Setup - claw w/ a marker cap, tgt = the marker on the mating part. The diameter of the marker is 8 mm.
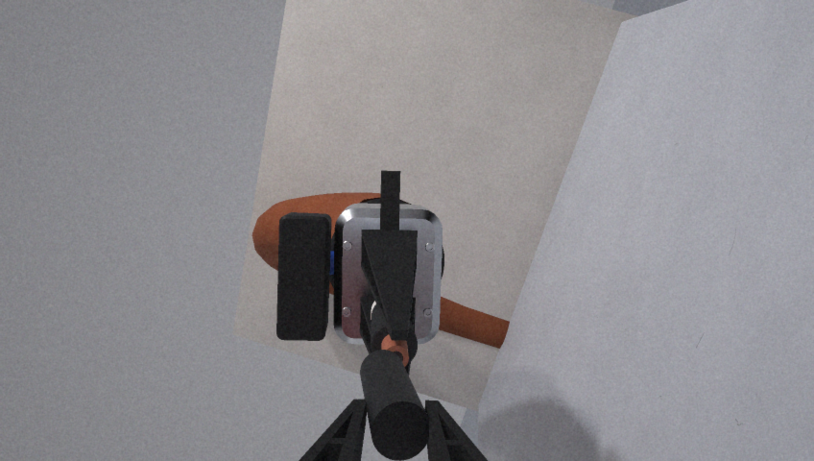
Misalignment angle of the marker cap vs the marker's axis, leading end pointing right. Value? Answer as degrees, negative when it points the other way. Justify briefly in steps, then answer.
Leading end at (381, 371)
30 mm back along its center line: (397, 418)
If it were straight, that would be at (384, 417)
The difference has a component of 12.7 px right
At about 4.99 px/mm, that's 12.7 / 4.99 = 2.5 mm
Its rear end leans asin(2.5 / 30) = 5° that way, so its leading end points left
=> -5

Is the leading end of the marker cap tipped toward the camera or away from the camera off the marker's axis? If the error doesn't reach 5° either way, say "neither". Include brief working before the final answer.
If it were straight, the marker cap would be seen about 17° from end-on
It's seen about 19° from end-on
Its rear end leans 19 - 17 = 2° away from the camera, so its leading end points toward the camera
=> neither

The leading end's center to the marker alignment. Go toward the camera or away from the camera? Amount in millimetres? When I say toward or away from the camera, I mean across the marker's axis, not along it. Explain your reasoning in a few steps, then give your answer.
Leading end at (381, 371), marker at (397, 367)
Gap along the axis ≈ 2.9 mm
Pushed straight on, it lands at (381, 367)
Its miss has a component of 1.7 px toward the camera
Scale that way ≈ 3.72 px/mm
Offset = 1.7 / 3.72 = 0.5 mm
=> away, 0.5 mm
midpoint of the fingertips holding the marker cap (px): (395, 409)
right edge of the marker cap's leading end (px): (403, 367)
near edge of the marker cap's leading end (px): (379, 349)
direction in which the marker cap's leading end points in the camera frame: [-0.15, -0.04, 0.99]
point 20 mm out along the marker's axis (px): (401, 394)
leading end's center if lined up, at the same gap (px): (398, 370)
